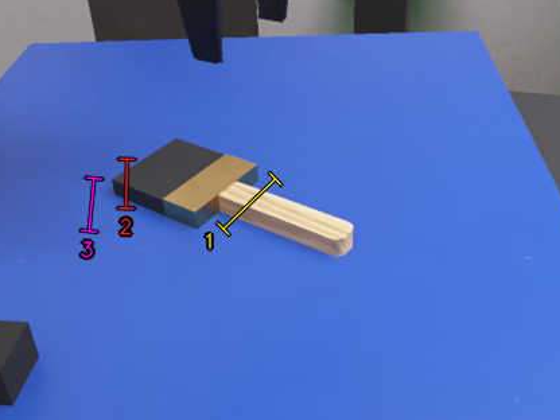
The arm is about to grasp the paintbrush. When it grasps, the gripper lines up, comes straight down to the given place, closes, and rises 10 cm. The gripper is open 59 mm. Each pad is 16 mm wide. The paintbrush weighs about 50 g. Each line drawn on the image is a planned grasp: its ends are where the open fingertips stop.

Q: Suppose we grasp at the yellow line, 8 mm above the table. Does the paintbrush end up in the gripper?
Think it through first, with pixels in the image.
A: Open fingertips: (223, 228) and (275, 179)
Way in: clear.
The fingers overlap it by 4 mm from their tips.
Width at the pads: 18 mm
Once gripped, the pads press on it head-on.
Weight: about 50 g
Center of mass: (216, 191), 28 mm horizontally from the middle of where it's gripped
The pads can hold that.
Answer: Yes
